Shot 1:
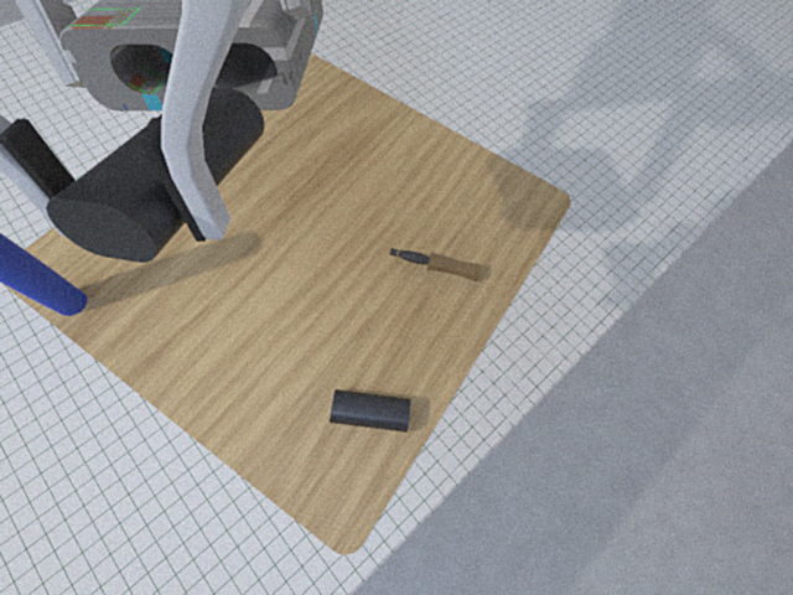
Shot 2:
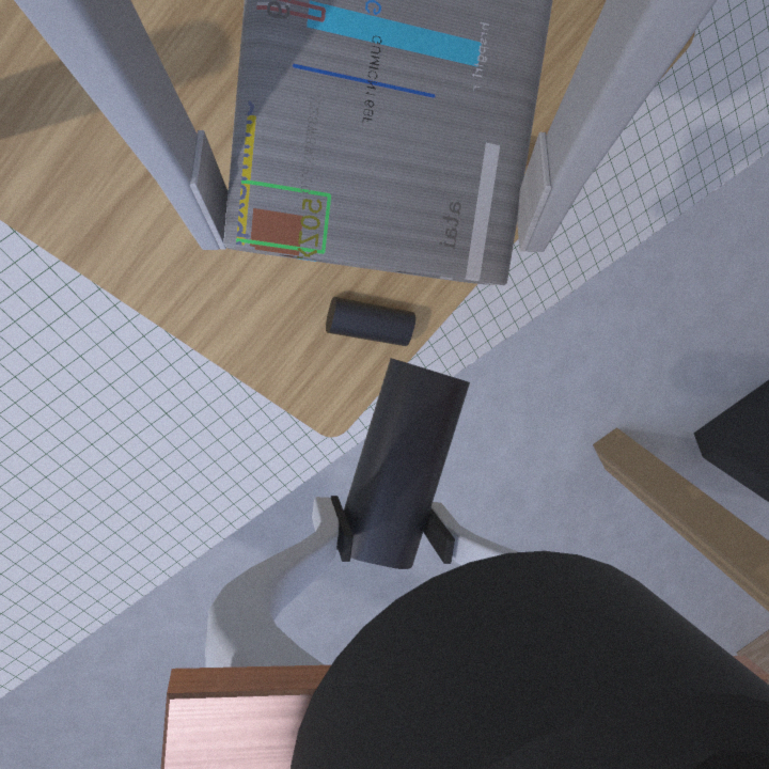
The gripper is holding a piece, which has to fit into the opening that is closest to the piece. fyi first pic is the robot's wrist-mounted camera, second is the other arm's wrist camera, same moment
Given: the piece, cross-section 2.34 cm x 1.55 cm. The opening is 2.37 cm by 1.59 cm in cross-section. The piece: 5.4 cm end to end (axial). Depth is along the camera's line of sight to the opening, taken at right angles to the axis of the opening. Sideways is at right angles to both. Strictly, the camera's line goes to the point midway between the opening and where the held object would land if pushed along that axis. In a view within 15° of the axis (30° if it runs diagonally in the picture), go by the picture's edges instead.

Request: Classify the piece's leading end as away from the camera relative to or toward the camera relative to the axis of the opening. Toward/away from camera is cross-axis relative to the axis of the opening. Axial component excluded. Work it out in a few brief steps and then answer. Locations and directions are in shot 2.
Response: Shot 2: tip at (430, 370), opening at (439, 277)
Shot 1: tip at (226, 115), opening at (241, 69)
Let g be the gap along the axis, d the offset away from shot 2's camera, and s the offset to the right in shot 2
s ≈ 1.2 mm
In shot 2 it looks 25.3 mm out along the axis: 1.0 g + 0.03 d = 25.3
In shot 1 it looks 2.2 mm across the axis (right is positive): 0.86 d + 0.51 s = 2.2
Solving: g = 25.2 mm, d = 1.8 mm
Final answer: away
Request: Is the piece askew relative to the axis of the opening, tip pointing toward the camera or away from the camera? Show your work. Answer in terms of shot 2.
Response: If it were straight, the piece would be seen about 97° from end-on
It's seen about 89° from end-on
Its back end leans 97 - 89 = 8° toward the camera, so its tip points away from the camera
Final answer: away
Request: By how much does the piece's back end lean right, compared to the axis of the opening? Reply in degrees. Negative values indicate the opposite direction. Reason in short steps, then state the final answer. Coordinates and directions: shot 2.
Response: Tip at (430, 370)
50 mm back along its center line: (377, 541)
If it were straight, that would be at (405, 539)
The difference has a component of 27.7 px left
At about 3.52 px/mm, that's 27.7 / 3.52 = 7.9 mm
Its back end leans asin(7.9 / 50) = 9° that way, so its tip points right
Final answer: -9
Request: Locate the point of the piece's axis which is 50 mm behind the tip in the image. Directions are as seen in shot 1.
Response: (114, 221)
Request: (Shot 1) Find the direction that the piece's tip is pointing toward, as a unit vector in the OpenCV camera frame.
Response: [0.22, -0.73, 0.64]
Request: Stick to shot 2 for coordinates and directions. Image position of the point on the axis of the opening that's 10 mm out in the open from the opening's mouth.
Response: (433, 314)
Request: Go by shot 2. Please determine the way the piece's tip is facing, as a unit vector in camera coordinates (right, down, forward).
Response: [0.29, -0.96, -0.04]
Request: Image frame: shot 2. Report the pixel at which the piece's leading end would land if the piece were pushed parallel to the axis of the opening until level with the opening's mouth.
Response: (443, 278)
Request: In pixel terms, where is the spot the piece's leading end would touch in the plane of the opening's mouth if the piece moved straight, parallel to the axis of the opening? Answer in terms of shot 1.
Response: (247, 73)
